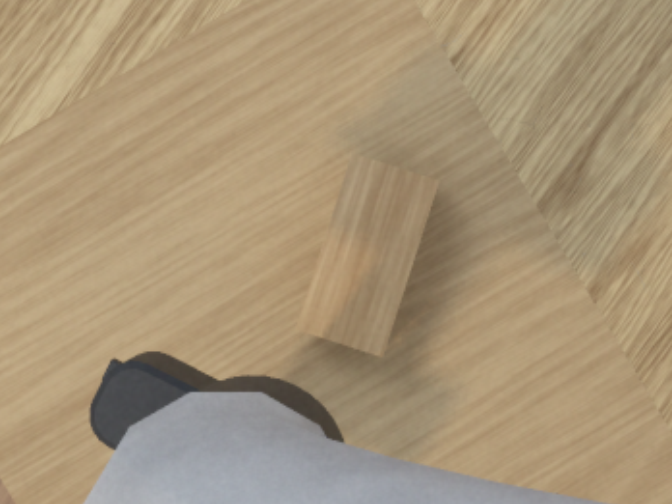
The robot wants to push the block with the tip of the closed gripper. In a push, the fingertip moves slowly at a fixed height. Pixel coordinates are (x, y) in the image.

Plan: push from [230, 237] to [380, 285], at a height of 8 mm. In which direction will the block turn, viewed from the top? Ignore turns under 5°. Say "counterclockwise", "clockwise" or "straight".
counterclockwise
